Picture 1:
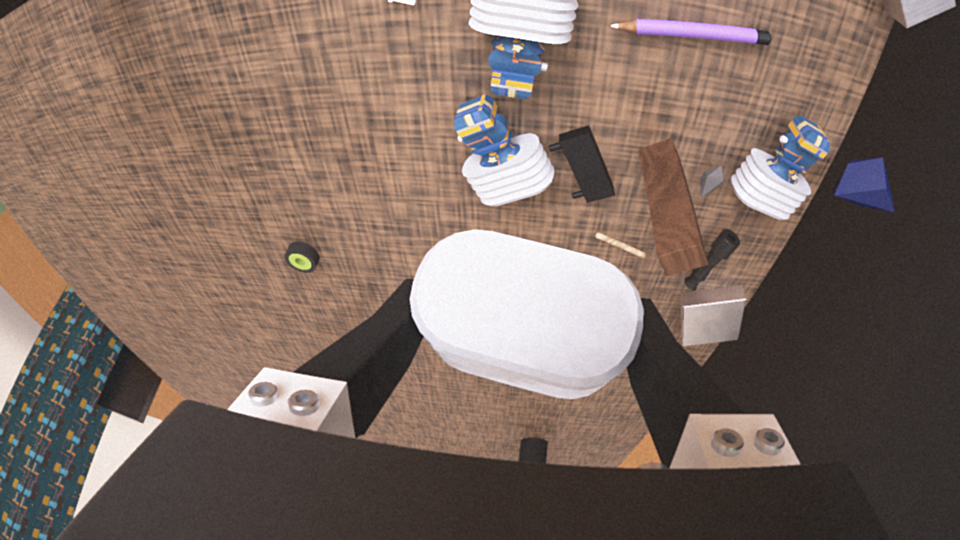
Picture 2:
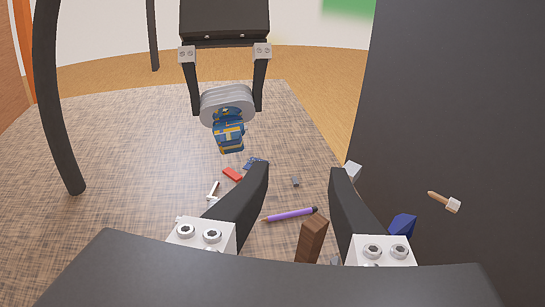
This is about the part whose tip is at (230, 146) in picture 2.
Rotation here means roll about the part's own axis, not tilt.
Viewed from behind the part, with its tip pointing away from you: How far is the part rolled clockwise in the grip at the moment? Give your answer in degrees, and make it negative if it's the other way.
10
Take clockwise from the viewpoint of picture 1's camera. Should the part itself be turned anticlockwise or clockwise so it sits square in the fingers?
anticlockwise
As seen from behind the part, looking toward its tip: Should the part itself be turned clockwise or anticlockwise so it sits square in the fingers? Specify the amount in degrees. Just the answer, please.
10° anticlockwise
